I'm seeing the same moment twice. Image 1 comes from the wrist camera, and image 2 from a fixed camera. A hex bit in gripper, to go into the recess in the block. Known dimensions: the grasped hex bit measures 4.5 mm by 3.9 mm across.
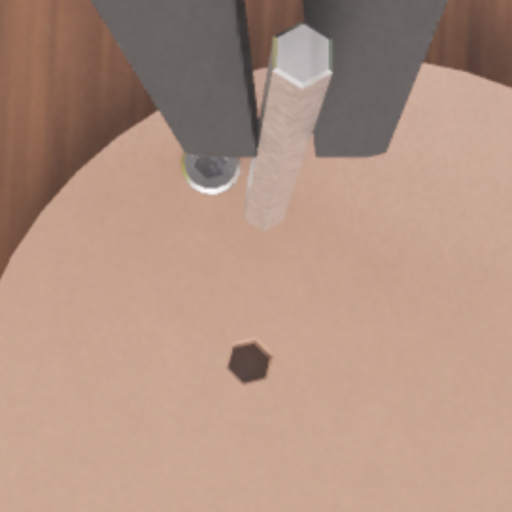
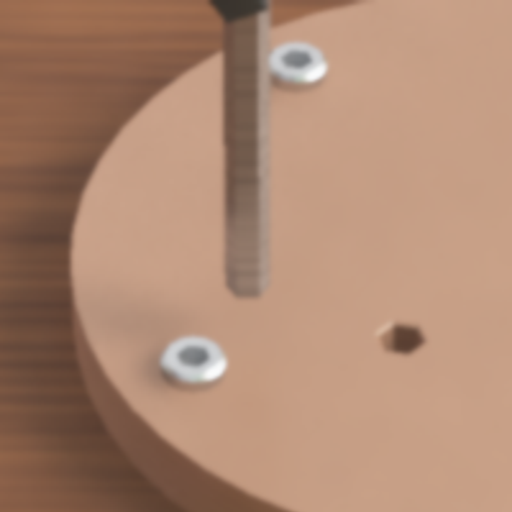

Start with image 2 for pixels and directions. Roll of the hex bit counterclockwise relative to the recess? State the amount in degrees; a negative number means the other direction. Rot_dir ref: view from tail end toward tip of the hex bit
14
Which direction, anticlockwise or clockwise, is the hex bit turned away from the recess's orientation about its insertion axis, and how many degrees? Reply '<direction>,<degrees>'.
anticlockwise,14
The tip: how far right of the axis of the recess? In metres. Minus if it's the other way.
-0.0151
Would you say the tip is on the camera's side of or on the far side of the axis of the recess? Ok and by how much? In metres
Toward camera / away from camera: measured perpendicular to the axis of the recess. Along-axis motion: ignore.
0.0005 m to the far side
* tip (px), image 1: [263, 209]
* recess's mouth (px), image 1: [249, 361]
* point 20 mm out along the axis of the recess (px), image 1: [256, 346]
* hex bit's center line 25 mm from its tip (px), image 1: [274, 166]
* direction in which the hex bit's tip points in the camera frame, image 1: [-0.08, 0.02, 1.00]
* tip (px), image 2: [247, 286]
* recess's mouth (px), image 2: [401, 337]
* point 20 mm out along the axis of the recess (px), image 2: [405, 180]
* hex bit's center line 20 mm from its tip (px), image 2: [246, 126]
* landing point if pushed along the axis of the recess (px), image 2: [247, 332]
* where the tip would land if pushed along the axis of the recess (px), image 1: [261, 218]
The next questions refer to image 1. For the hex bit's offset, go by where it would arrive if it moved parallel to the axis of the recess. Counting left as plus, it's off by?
-1.2 mm
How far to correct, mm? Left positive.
1.2 mm
